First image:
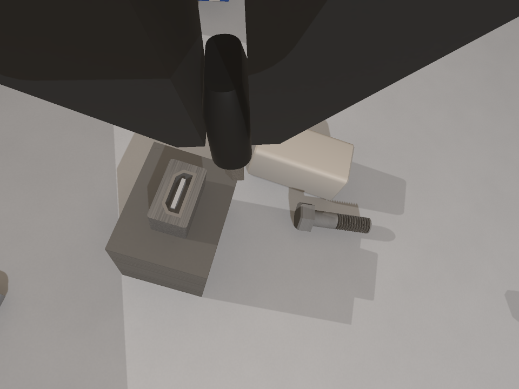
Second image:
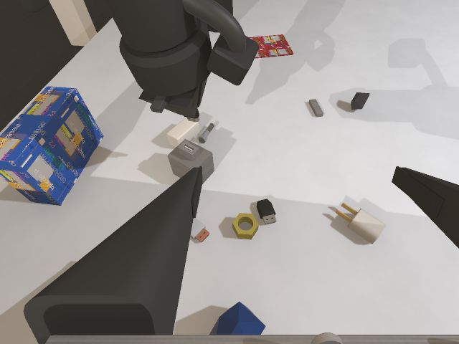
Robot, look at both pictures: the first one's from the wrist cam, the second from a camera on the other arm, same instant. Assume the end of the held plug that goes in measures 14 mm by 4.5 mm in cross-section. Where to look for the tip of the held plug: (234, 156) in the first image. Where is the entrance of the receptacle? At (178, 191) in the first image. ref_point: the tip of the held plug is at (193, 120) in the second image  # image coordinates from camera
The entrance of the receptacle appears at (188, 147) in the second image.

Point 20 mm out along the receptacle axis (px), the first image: (177, 161)
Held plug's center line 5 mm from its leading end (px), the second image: (192, 117)
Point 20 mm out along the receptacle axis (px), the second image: (185, 135)
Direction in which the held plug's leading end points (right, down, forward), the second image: [0.11, 0.46, 0.88]
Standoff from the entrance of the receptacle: 33 mm
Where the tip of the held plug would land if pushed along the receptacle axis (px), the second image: (196, 140)
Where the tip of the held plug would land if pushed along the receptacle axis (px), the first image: (221, 207)

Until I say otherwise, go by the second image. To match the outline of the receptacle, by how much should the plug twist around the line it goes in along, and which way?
Clockwise, 16°.

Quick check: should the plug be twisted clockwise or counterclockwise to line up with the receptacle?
clockwise

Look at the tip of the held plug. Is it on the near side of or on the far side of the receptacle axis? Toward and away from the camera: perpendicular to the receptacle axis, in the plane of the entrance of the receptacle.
Far side

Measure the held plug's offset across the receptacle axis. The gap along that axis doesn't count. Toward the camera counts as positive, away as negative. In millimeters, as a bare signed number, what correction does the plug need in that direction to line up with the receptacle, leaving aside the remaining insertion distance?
10

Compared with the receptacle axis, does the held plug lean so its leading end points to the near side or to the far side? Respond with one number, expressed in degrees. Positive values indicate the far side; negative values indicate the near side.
8

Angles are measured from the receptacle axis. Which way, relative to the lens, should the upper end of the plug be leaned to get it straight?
Away from the lens

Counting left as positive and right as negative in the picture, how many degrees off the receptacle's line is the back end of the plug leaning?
7°

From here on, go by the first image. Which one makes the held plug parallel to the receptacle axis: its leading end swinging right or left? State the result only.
Left
